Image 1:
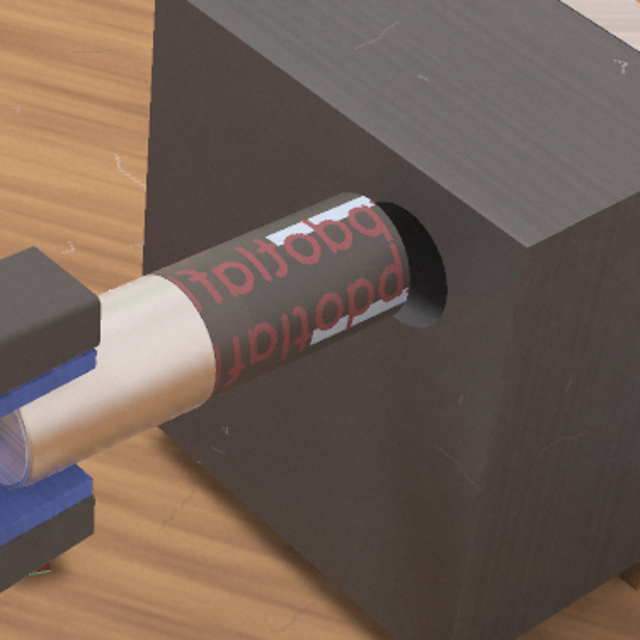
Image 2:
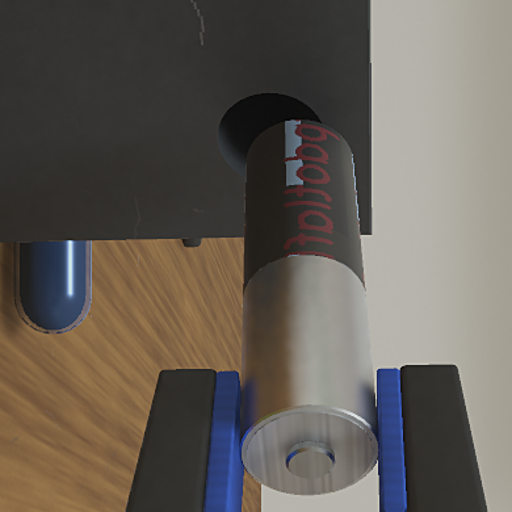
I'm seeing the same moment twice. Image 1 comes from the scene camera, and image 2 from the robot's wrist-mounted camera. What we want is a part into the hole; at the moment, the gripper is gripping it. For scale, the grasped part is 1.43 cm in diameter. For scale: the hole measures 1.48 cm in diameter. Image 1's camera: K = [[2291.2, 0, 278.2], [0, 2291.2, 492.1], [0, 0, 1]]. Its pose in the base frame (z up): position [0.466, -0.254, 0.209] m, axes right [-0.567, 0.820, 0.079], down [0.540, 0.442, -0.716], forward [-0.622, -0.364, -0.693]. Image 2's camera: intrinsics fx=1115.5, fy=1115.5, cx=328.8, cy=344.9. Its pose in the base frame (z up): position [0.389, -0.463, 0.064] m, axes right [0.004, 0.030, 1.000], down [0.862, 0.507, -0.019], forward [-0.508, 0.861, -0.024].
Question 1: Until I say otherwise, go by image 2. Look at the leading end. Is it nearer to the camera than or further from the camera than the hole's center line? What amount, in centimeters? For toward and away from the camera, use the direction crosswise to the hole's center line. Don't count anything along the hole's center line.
0.04 cm nearer
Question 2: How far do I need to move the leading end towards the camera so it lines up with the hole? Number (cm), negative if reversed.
-0.04
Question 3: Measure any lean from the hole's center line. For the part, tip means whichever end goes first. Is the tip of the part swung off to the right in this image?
No.
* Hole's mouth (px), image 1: (400, 265)
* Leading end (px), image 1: (366, 254)
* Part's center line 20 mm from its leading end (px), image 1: (224, 317)
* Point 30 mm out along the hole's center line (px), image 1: (188, 368)
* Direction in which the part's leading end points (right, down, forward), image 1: [0.75, -0.38, 0.54]
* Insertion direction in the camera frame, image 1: [0.76, -0.41, 0.51]
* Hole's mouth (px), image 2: (271, 140)
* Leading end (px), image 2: (299, 163)
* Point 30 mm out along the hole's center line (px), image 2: (261, 286)
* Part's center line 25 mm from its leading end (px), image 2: (304, 289)
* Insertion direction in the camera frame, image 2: [0.00, -0.70, 0.71]
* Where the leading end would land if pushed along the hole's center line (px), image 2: (300, 139)
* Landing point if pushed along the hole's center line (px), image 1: (404, 236)
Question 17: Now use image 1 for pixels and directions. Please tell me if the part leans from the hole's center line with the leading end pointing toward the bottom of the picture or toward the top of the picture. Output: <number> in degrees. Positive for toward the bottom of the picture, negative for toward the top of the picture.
1
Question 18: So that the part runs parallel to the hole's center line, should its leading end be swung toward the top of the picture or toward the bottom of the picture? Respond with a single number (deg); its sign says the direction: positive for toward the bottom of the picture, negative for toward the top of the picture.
-1
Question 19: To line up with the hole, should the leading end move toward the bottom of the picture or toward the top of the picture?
Down
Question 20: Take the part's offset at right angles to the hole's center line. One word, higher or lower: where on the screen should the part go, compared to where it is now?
lower
